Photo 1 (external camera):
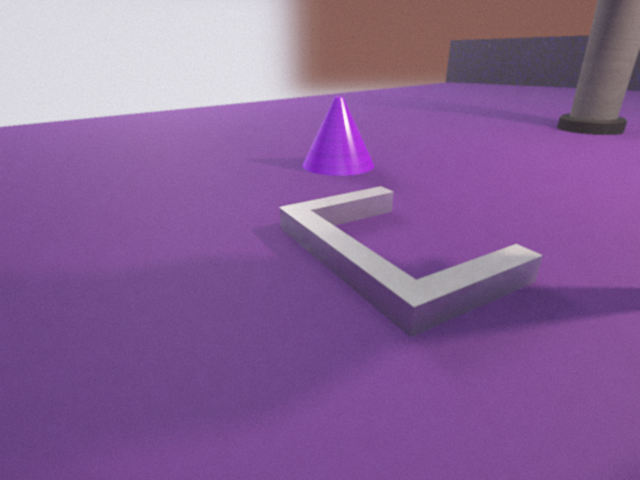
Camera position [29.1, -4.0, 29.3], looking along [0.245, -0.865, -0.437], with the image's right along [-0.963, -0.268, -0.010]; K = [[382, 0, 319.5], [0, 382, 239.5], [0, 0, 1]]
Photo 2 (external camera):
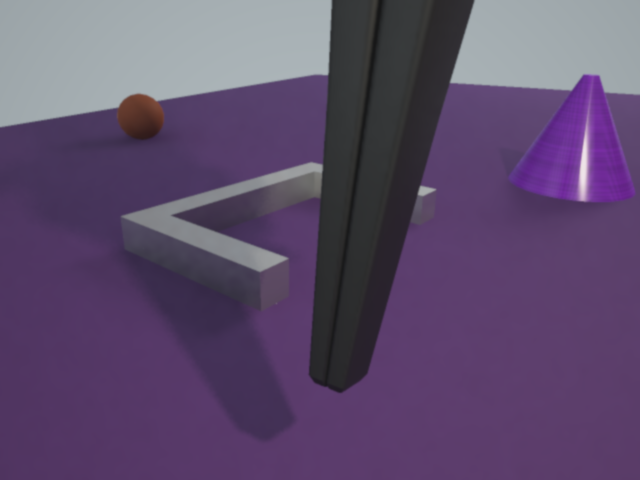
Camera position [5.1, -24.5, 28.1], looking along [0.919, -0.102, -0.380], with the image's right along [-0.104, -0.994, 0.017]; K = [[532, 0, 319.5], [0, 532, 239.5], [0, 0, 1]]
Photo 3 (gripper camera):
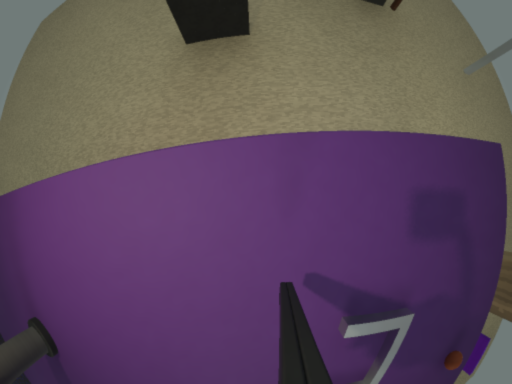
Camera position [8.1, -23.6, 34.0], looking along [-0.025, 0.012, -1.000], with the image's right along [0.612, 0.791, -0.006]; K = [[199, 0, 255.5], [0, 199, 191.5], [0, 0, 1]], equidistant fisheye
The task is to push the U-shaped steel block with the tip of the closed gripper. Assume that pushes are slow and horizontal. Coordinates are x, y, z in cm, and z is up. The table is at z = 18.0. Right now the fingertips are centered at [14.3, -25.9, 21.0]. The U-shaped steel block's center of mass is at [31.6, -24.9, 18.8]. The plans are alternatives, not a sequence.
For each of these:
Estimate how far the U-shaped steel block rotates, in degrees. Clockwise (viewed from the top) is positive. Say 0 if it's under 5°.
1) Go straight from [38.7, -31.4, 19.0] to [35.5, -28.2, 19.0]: 0
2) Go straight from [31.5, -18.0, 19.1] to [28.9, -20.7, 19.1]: -12
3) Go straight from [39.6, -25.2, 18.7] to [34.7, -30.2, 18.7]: 25
